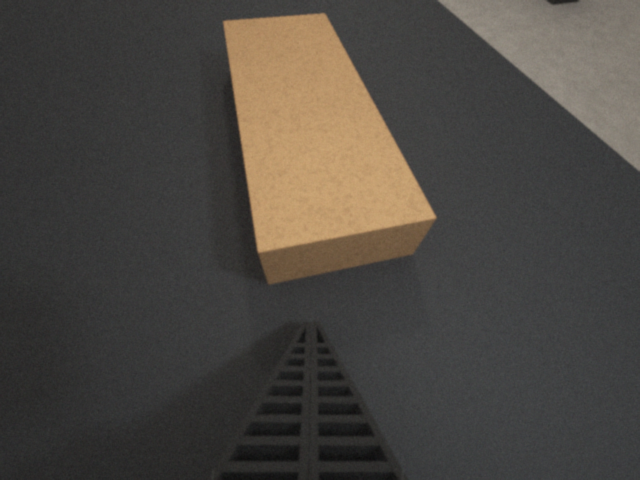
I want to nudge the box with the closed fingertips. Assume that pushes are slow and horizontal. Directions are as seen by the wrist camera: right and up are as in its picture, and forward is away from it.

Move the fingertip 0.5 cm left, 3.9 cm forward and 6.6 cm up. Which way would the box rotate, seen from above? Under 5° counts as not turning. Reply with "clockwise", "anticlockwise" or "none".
none
